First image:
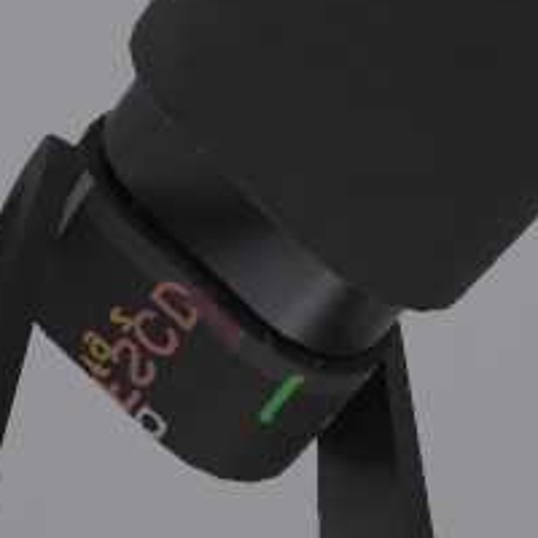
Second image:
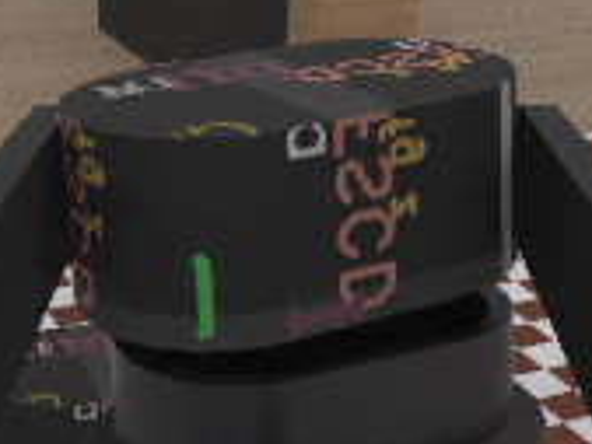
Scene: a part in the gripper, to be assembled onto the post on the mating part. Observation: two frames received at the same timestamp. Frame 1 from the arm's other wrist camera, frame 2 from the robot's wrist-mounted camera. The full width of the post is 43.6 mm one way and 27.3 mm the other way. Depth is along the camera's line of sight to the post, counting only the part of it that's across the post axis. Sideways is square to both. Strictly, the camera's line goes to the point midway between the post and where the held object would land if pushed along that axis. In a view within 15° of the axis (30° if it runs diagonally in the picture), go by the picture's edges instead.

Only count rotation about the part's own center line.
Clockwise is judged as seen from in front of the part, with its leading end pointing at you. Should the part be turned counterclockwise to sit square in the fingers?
Yes
